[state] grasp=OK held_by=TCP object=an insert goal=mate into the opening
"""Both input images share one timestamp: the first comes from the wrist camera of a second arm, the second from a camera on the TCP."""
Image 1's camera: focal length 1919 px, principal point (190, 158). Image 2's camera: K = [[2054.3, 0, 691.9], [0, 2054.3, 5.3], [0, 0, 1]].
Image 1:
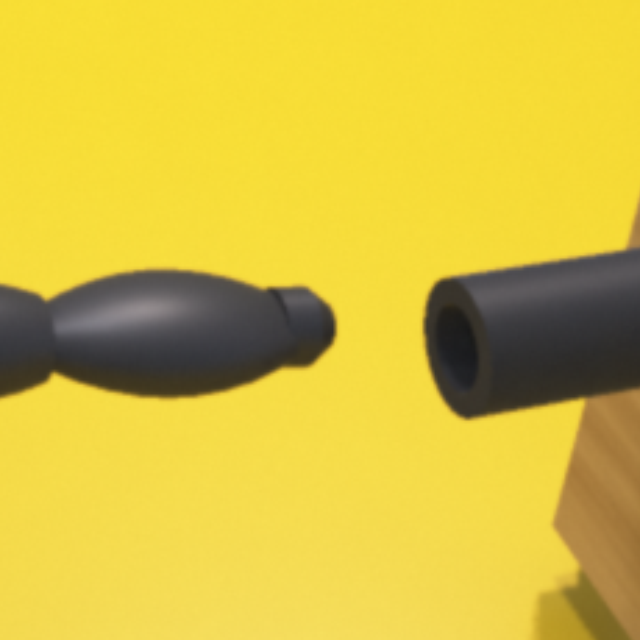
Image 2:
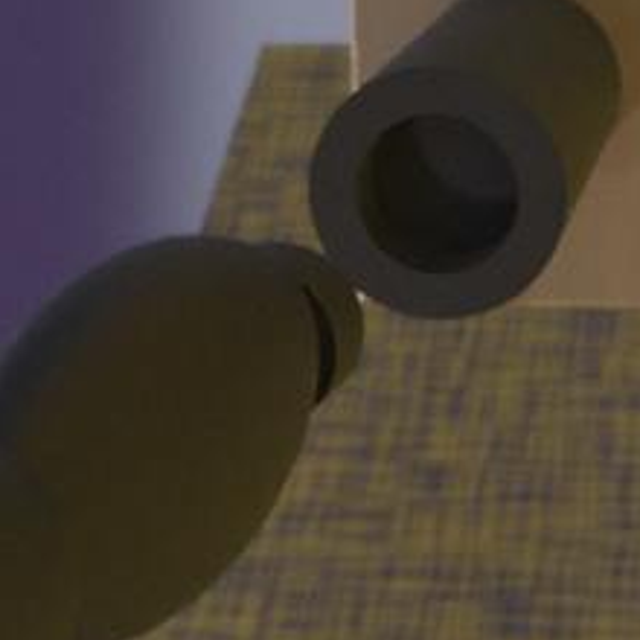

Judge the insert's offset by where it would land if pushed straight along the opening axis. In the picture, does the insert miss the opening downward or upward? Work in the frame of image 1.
It misses upward in the picture.
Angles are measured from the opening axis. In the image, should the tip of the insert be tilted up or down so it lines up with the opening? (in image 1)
up
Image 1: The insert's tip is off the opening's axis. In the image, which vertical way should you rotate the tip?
Up
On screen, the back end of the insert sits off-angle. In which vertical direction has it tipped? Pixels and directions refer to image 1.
Up
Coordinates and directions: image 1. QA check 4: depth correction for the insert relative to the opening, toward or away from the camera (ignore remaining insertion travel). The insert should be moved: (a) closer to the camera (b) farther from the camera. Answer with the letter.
b
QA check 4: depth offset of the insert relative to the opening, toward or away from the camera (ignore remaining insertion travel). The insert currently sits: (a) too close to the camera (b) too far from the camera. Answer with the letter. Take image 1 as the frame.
a
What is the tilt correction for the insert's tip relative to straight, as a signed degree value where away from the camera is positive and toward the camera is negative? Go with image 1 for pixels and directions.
-5.2°
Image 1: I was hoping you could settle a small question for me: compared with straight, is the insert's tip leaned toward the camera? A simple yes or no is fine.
No
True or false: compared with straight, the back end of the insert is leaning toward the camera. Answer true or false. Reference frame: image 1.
true
